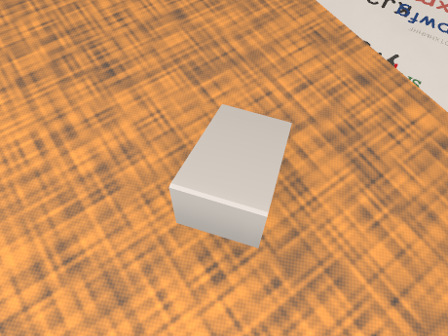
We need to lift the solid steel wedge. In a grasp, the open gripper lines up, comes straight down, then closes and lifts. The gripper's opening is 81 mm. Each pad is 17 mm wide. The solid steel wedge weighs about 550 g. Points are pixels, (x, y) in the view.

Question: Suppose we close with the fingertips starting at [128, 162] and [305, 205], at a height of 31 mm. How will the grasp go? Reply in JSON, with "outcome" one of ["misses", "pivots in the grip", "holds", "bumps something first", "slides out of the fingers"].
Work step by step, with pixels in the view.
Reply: Way in: clear.
The fingers overlap it by 10 mm from their tips.
Width at the pads: 43 mm
Once gripped, the pads press on it about 5° from head-on.
Weight: about 550 g
Center of mass: [233, 175], 14 mm horizontally from the middle of where it's gripped
The pads can hold that.
Answer: {"outcome": "holds"}
